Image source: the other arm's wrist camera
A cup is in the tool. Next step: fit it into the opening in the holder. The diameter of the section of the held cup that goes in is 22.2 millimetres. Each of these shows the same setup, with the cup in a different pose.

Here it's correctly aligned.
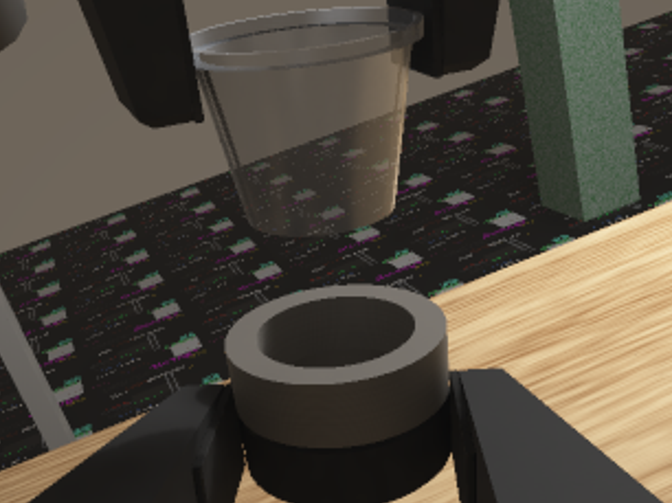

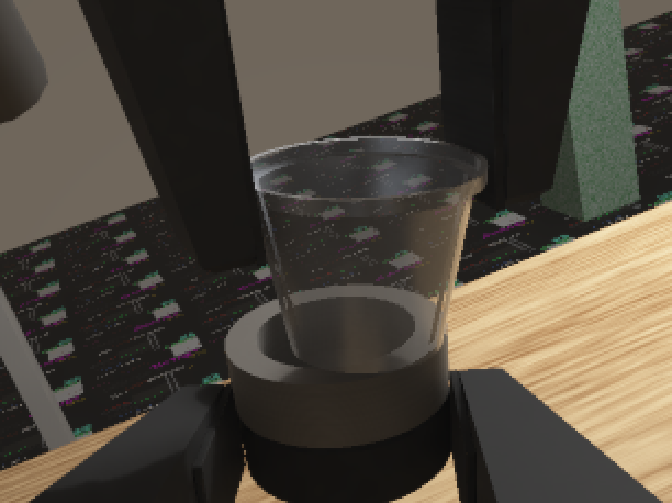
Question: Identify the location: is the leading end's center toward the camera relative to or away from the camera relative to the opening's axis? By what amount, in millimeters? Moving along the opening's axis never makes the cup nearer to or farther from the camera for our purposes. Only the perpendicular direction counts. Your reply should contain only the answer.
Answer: Toward, 14.0 mm

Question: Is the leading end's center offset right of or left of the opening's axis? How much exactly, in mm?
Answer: Right, 4.6 mm

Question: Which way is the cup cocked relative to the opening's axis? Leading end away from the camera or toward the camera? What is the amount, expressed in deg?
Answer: Toward, 2°

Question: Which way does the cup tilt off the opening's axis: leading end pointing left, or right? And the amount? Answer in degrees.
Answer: Left, 4°

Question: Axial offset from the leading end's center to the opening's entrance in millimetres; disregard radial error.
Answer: 4.4 mm

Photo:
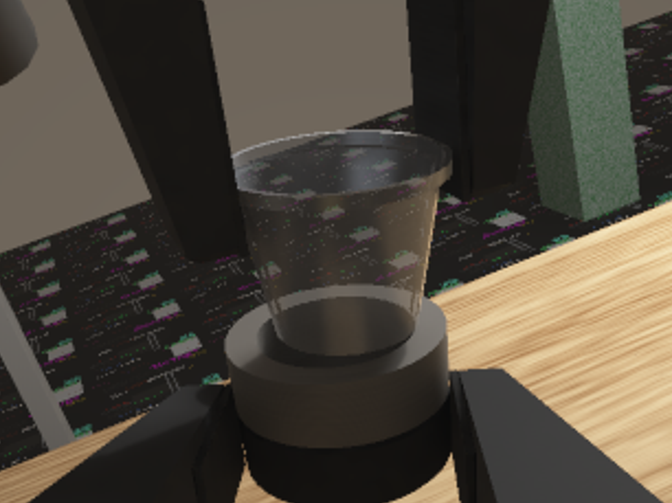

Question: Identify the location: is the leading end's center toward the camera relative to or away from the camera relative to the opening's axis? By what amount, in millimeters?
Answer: Toward, 4.5 mm

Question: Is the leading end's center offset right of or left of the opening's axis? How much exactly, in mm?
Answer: Right, 2.0 mm

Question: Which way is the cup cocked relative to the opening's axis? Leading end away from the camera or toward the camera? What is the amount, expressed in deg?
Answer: Toward, 1°

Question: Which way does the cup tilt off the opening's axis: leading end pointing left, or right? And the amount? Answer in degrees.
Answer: Left, 2°

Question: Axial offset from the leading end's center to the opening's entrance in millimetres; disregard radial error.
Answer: 3.0 mm

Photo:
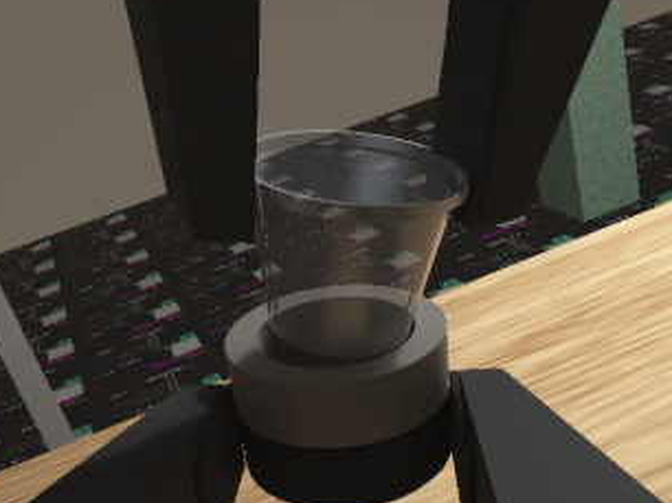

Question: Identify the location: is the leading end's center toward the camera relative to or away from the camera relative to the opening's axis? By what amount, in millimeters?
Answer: Toward, 2.3 mm

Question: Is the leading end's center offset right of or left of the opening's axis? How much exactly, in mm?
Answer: Right, 0.7 mm

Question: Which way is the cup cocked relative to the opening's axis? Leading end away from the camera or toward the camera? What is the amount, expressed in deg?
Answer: Away, 2°

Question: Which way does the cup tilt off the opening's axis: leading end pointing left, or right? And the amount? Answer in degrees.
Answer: Left, 10°

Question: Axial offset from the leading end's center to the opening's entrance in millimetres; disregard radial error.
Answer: 2.2 mm

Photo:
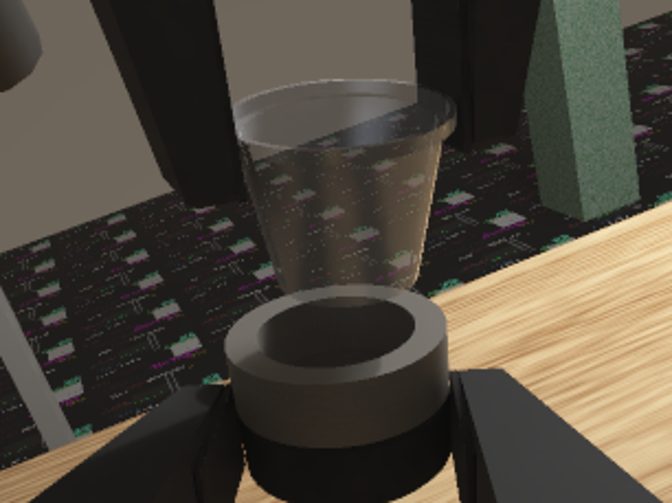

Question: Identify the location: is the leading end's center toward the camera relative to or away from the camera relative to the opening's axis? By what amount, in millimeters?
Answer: Away, 1.1 mm

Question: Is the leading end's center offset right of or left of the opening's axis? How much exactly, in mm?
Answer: Right, 3.0 mm

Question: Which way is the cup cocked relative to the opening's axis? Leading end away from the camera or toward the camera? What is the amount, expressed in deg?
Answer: Away, 4°

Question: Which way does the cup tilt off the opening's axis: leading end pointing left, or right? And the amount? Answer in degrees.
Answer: Left, 2°

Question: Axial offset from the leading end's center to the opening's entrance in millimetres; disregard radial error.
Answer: 8.8 mm

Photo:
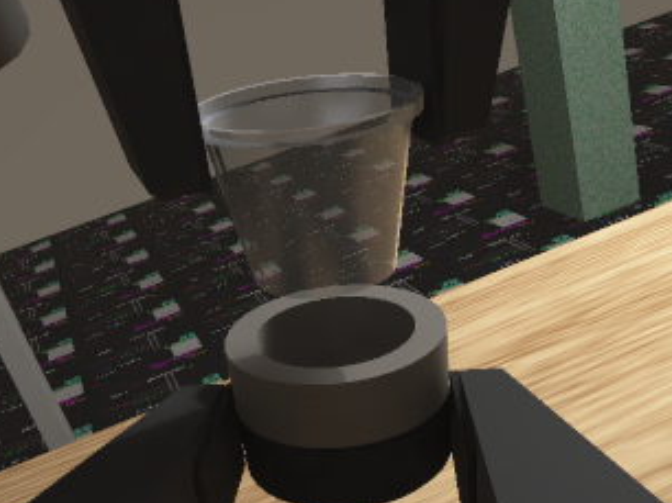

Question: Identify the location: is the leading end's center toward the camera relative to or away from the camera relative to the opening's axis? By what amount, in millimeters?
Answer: Toward, 0.2 mm

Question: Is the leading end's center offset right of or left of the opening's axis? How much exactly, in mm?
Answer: Left, 0.5 mm

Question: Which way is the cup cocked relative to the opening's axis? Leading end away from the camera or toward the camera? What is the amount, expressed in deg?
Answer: 0°

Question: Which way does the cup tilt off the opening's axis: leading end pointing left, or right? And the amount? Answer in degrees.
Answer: 0°

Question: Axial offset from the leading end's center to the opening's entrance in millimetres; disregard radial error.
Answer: 10.6 mm

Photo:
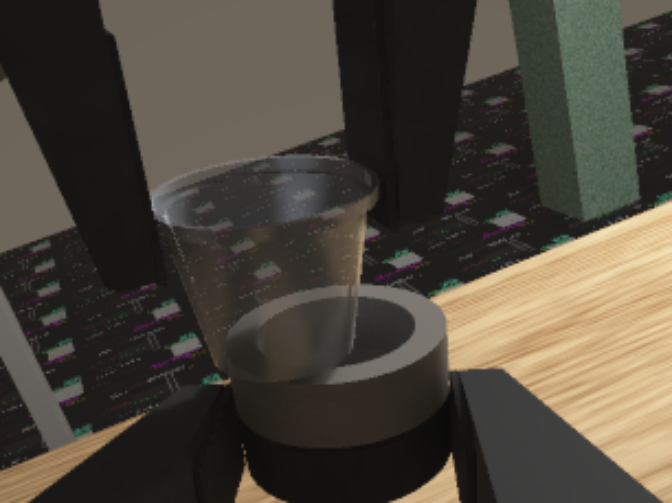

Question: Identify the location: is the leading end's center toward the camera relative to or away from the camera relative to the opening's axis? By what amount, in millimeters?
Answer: Toward, 4.6 mm

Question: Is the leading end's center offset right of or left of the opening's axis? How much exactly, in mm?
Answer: Left, 8.6 mm

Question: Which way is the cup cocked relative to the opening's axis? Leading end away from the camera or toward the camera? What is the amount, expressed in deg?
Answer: 0°

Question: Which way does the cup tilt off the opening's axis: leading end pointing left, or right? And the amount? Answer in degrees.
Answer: Left, 1°

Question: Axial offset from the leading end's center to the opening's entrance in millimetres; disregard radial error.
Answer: 0.3 mm
